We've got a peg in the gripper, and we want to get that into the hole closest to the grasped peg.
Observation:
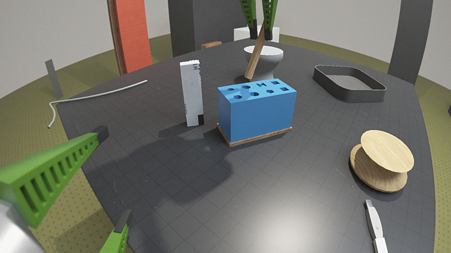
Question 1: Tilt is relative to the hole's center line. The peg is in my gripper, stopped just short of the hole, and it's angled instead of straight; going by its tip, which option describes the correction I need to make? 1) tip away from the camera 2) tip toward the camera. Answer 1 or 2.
1

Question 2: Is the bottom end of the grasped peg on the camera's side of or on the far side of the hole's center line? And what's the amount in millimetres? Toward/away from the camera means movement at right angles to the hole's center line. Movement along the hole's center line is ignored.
Can't tell exactly from this view: somewhere between 5.0 mm to the camera's side and 9.0 mm to the far side. I'd look again from closer, or from another side.

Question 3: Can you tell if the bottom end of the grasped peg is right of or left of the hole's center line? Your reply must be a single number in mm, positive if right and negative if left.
1.4
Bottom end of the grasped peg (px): (247, 77)
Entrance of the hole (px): (246, 87)
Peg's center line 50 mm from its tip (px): (260, 41)
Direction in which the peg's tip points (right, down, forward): [-0.27, 0.82, 0.50]
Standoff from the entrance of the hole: 12.0 mm
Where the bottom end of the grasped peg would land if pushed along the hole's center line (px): (247, 85)
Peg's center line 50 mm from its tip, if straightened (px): (249, 39)
